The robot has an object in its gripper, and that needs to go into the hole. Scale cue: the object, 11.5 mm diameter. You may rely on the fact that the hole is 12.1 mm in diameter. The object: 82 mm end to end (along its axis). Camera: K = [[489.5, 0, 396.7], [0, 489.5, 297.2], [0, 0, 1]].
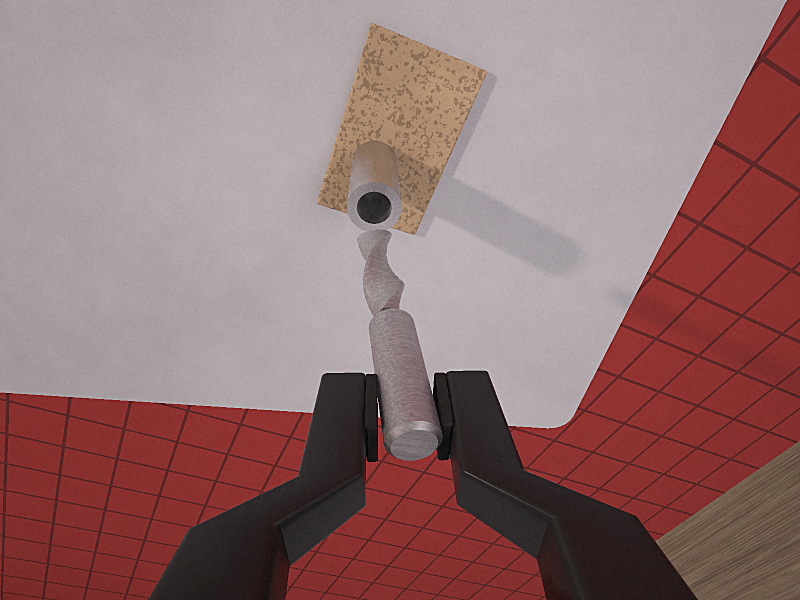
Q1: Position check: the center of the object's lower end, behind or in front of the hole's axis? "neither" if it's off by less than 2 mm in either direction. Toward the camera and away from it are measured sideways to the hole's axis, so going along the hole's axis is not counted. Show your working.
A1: Leading end at (374,236), hole at (374,208)
Gap along the axis ≈ 14.7 mm
Pushed straight in, it lands at (374,216)
Its miss has a component of 8.4 px away from the viewer
Scale that way ≈ 2.64 px/mm
Offset = 8.4 / 2.64 = 3.2 mm
Answer: Behind
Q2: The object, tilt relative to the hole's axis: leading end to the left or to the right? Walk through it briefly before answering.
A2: Leading end at (374,236)
50 mm back along its center line: (393,336)
If it were straight, that would be at (373,336)
The difference has a component of 19.8 px to the right
At about 4.14 px/mm, that's 19.8 / 4.14 = 4.8 mm
Its rear end leans asin(4.8 / 50) = 6° that way, so its leading end points to the left
Answer: Left
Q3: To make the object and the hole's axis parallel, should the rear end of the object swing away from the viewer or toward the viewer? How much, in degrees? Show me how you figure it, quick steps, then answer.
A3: If it were straight, the object would be seen about 29° from end-on
It's seen about 29° from end-on
Its rear end leans 29 - 29 = 0°
Answer: 0 deg
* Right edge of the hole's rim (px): (391,208)
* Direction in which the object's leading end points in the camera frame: [-0.13, -0.58, 0.80]
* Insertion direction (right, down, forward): [-0.03, -0.58, 0.81]
